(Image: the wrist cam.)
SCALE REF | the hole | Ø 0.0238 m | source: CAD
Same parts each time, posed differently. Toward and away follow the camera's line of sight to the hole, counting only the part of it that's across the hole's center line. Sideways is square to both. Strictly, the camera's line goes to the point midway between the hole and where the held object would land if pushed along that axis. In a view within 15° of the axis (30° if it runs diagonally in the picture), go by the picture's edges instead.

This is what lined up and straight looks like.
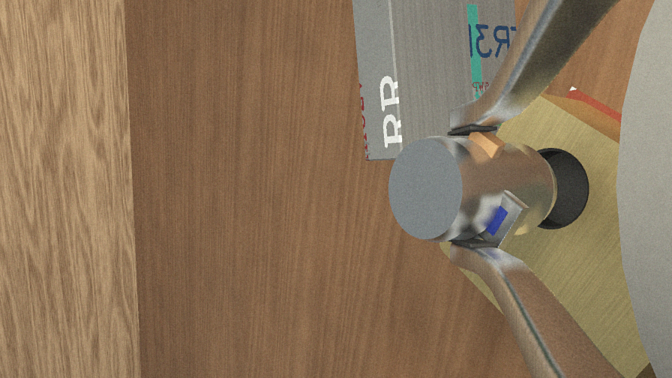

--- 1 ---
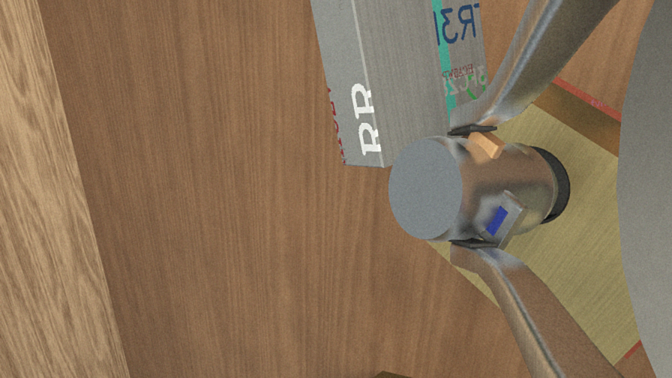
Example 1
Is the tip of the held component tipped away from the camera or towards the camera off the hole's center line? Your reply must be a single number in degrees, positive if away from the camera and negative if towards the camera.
-1

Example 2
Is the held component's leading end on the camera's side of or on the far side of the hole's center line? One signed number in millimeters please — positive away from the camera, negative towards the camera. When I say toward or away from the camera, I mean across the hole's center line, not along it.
-4.5

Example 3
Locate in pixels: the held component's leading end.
[531, 188]

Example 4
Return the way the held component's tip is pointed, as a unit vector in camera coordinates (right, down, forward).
[0.80, 0.00, 0.60]

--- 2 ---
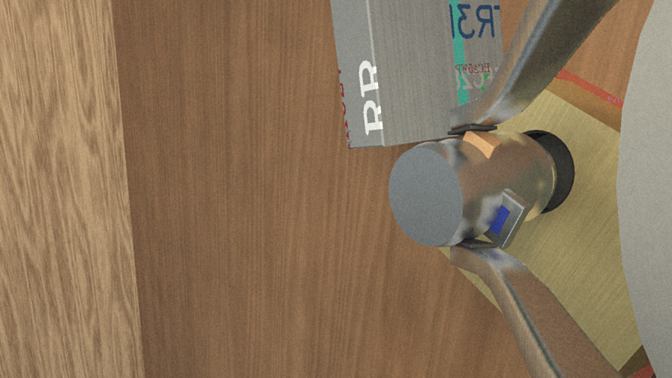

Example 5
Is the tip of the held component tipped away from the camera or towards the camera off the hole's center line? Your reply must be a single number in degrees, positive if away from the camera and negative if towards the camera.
0

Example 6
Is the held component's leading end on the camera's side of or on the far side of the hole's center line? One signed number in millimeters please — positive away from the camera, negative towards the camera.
0.0

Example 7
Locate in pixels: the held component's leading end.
[530, 172]

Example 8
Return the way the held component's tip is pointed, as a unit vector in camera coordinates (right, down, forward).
[0.79, -0.15, 0.60]

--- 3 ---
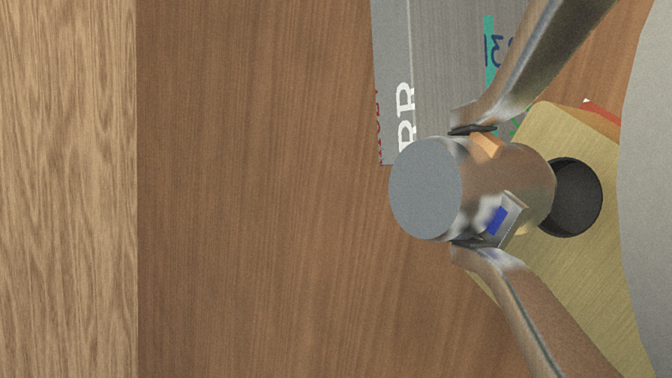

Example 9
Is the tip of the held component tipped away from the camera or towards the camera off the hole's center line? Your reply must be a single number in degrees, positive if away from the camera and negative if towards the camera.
0

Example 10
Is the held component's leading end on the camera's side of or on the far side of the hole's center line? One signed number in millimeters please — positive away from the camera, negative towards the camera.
1.7

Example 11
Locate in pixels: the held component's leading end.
[531, 188]

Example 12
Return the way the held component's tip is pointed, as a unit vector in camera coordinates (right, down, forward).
[0.80, 0.00, 0.60]

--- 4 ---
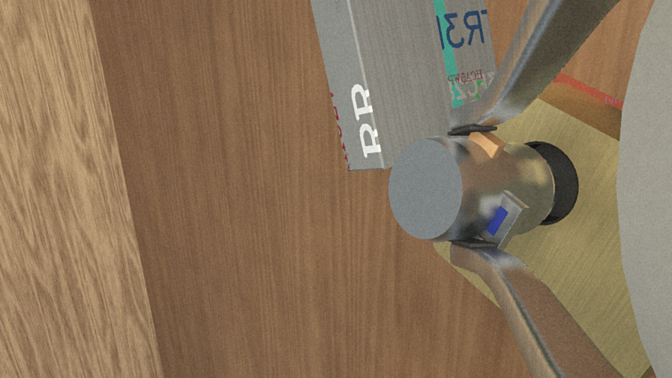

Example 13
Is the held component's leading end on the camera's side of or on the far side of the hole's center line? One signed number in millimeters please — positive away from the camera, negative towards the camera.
1.6

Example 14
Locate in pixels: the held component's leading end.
[531, 188]

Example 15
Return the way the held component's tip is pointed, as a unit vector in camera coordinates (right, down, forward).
[0.80, 0.00, 0.60]

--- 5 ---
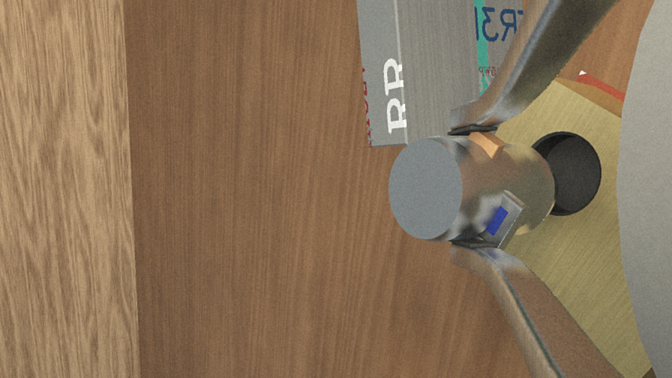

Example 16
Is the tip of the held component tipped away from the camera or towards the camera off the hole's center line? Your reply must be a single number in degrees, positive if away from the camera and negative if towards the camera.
0

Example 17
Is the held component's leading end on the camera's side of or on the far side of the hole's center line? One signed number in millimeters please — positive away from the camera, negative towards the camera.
4.8

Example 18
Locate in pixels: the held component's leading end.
[531, 188]

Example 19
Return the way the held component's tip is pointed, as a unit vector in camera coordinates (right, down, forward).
[0.80, 0.00, 0.60]

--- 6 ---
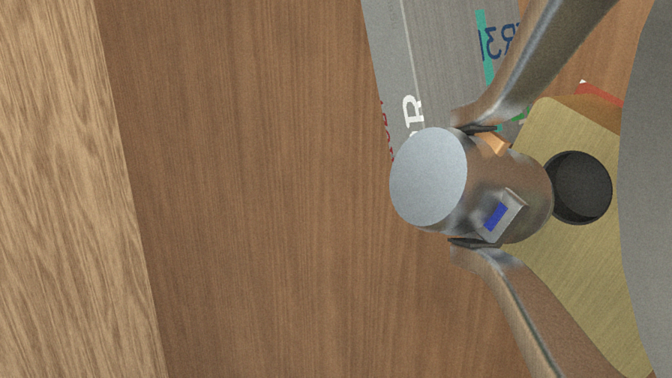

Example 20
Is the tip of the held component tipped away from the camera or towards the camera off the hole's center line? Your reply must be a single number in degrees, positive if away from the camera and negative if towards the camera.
6

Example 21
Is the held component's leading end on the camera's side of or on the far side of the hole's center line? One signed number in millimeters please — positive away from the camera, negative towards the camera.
0.0

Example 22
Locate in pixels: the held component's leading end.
[527, 202]

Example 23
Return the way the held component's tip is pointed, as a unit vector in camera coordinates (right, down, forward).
[0.76, 0.16, 0.63]

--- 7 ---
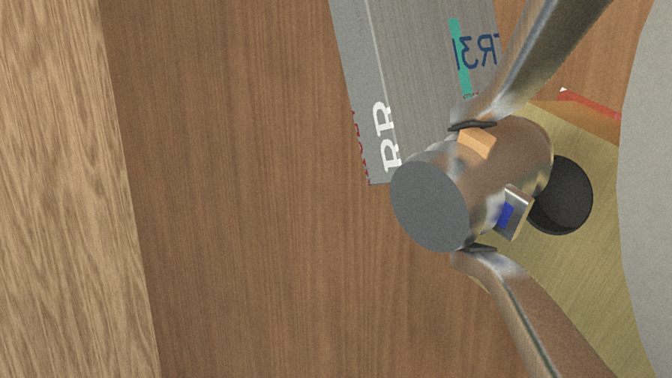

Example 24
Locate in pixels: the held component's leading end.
[525, 146]

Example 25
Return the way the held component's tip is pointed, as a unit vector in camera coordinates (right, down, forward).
[0.73, -0.37, 0.58]
